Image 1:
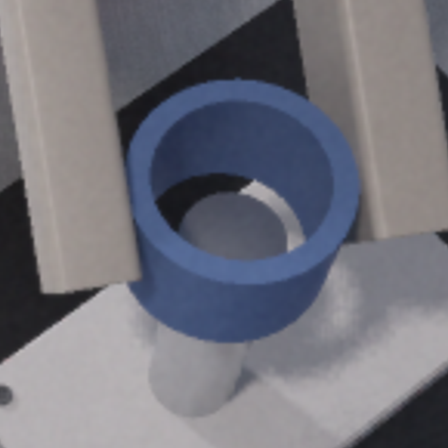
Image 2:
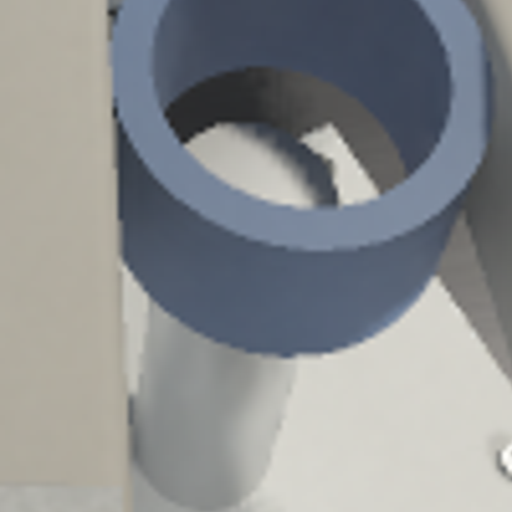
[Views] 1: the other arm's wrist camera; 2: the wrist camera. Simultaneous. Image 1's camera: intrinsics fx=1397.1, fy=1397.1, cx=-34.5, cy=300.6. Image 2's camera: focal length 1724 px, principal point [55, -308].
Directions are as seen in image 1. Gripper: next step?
It's lined up and straight, so guide it straight on.
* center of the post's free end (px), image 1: [232, 240]
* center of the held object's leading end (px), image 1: [222, 245]
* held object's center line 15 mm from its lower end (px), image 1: [235, 198]
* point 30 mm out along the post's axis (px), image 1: [263, 138]
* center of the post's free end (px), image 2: [251, 202]
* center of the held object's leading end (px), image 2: [274, 186]
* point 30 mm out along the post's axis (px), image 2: [288, 23]
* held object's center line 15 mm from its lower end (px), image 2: [293, 102]
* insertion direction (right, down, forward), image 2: [-0.01, 0.68, 0.73]
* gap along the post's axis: 1 mm
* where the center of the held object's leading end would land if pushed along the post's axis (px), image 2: [272, 191]
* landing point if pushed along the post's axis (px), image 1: [221, 248]
